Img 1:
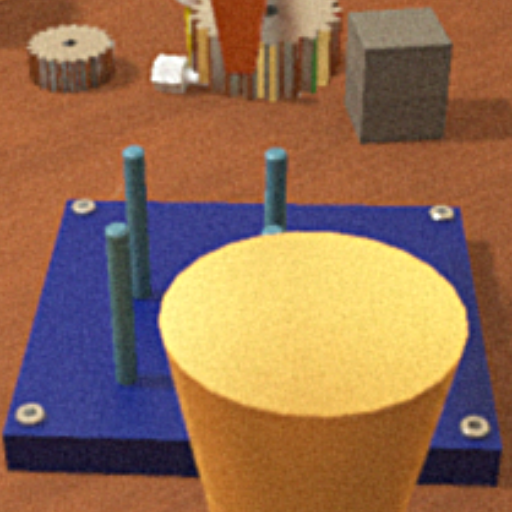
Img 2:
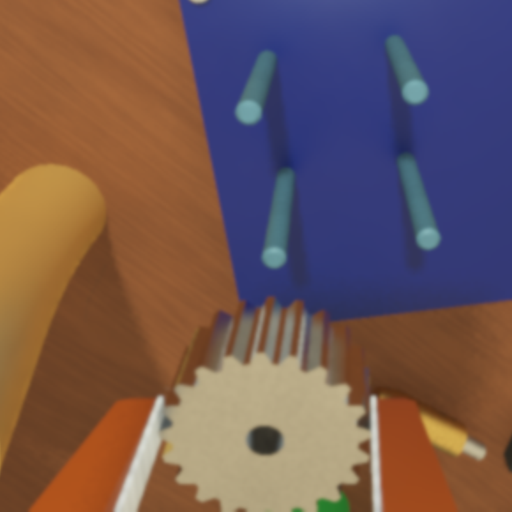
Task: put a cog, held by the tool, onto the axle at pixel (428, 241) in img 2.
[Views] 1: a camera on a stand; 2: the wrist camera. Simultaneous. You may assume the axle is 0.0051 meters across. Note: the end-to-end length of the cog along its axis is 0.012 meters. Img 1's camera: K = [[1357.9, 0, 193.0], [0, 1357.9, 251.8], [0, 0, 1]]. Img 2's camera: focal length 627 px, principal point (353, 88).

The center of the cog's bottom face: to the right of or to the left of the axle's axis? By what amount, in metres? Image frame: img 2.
0.030 m left
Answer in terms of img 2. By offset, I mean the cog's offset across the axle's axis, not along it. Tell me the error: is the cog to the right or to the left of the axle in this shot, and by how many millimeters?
To the left, 30 millimeters
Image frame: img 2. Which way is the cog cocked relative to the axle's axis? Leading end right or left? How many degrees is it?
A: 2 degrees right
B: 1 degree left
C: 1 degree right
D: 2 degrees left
A
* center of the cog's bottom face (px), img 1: (265, 65)
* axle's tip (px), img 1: (276, 151)
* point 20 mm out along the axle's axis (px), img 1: (277, 73)
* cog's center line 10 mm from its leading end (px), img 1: (265, 19)
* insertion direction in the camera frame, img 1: [0.02, 0.83, 0.56]
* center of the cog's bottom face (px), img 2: (275, 377)
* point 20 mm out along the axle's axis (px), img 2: (445, 299)
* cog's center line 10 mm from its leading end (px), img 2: (266, 429)
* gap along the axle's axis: 0.037 m
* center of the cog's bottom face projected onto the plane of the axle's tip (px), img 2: (289, 249)
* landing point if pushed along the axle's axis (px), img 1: (264, 220)
